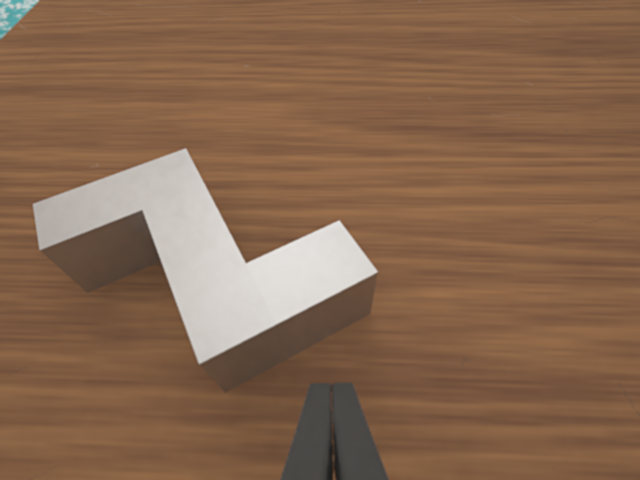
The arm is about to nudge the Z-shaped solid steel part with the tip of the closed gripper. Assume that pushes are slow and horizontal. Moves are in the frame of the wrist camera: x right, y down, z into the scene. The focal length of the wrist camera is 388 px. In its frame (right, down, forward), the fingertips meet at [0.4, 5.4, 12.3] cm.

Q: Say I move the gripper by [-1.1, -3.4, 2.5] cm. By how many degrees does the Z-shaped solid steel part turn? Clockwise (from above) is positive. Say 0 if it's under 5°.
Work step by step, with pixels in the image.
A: The push goes from [332, 409] to [300, 292].
In the image, it goes mostly up.
The center of mass is at [203, 259].
The push's line passes right of the center of mass.
Pushing up, right of the center of mass, turns it counterclockwise.
Answer: -12

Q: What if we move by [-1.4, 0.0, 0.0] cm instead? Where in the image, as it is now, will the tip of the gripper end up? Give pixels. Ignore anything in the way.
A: [289, 409]

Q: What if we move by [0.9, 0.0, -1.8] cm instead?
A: [366, 438]

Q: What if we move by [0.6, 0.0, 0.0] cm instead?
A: [350, 409]

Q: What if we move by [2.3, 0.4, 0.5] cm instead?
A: [401, 416]
